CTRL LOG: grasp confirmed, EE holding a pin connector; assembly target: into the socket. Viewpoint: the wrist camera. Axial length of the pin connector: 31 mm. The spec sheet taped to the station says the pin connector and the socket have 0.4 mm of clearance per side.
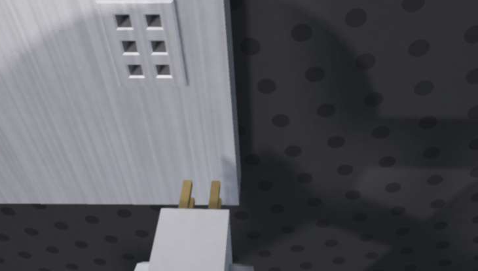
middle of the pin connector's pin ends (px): (204, 200)
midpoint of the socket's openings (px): (143, 47)
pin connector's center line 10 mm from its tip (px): (197, 247)
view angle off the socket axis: 37 degrees
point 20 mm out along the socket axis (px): (114, 126)
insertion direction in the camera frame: [0.02, -0.67, 0.74]
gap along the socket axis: 13 mm
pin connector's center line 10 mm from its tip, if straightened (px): (197, 247)
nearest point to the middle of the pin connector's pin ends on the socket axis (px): (125, 97)
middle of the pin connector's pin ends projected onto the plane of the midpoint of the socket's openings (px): (211, 148)
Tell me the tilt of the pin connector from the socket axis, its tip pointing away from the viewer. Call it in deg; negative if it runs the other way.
0
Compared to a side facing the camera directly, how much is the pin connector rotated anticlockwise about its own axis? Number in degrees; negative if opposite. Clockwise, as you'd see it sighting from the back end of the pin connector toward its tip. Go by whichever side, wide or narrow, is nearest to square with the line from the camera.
9
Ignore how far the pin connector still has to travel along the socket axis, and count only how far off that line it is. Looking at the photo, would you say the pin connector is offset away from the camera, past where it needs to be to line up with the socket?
Yes
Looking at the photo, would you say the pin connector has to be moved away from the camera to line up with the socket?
No
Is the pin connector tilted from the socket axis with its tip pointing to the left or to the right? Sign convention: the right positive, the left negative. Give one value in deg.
0
